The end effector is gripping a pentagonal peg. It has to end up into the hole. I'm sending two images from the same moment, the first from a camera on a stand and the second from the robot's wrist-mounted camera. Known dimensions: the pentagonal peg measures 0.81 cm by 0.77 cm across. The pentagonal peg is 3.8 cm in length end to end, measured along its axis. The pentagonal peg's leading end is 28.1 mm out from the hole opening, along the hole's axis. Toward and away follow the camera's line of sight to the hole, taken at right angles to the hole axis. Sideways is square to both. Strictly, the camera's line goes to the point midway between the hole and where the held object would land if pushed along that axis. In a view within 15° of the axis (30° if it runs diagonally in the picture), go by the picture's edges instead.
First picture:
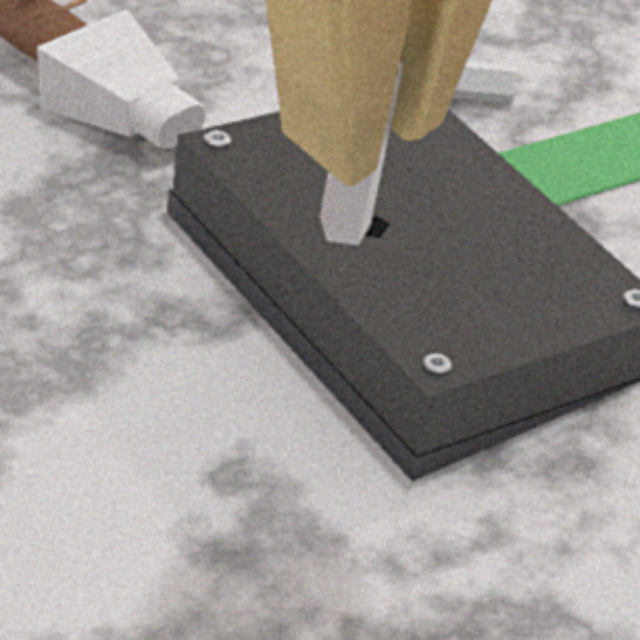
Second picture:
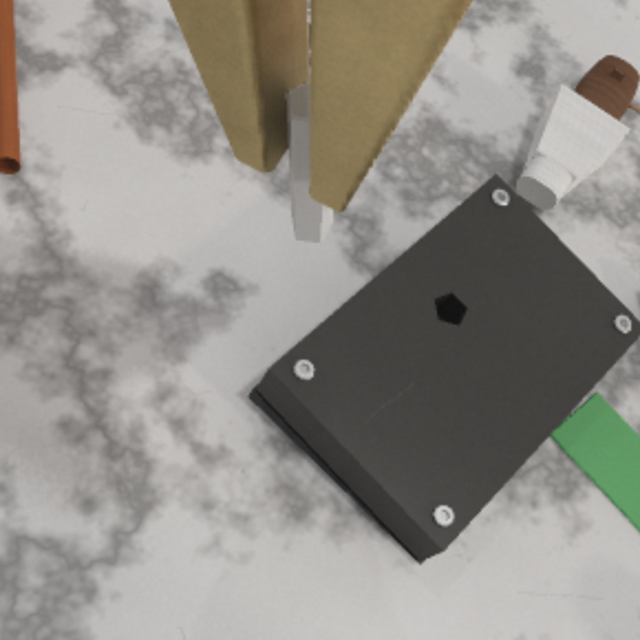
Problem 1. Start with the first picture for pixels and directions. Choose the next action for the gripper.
Tilt the pentagonal peg's rear end 16.4° away from the camera, pivoting on its tip. Shift the pentagonal peg 3.7 mm right and 42.3 mm away from the camera. Then slide it straight in.
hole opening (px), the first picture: (366, 225)
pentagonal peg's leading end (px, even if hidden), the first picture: (344, 227)
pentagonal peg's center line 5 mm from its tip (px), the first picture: (348, 208)
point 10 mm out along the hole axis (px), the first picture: (374, 179)
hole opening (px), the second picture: (450, 309)
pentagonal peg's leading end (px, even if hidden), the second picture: (311, 226)
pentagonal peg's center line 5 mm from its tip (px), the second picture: (311, 213)
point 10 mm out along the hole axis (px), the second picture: (469, 289)
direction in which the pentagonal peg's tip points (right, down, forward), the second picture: [0.02, 0.23, 0.97]
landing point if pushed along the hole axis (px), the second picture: (276, 293)
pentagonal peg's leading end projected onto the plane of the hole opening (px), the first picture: (323, 365)
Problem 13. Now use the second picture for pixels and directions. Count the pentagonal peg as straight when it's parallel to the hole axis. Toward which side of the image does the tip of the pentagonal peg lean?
Right
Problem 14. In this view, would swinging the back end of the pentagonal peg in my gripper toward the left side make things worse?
Yes
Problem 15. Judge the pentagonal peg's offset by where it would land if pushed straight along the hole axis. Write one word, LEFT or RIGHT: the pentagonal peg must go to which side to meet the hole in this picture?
RIGHT
